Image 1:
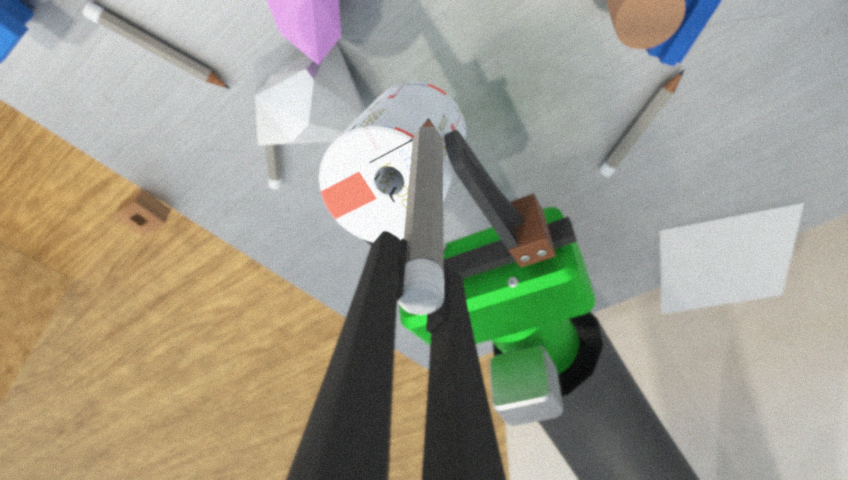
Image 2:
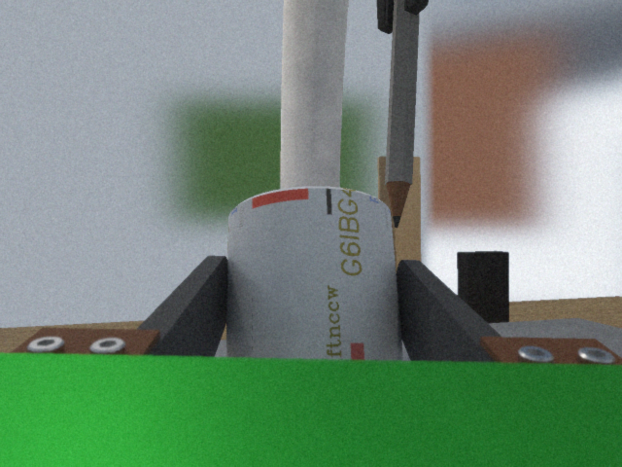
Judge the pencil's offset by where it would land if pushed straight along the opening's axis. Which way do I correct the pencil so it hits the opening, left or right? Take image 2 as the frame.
left
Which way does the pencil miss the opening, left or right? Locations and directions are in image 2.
right
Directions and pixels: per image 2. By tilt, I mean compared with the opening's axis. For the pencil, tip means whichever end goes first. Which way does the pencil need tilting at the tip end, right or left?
Right
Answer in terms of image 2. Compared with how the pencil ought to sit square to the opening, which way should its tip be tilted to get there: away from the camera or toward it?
Toward it
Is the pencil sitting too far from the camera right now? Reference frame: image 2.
Yes
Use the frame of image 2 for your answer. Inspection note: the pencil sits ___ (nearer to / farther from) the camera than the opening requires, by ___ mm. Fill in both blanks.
Farther from, 18.0 mm
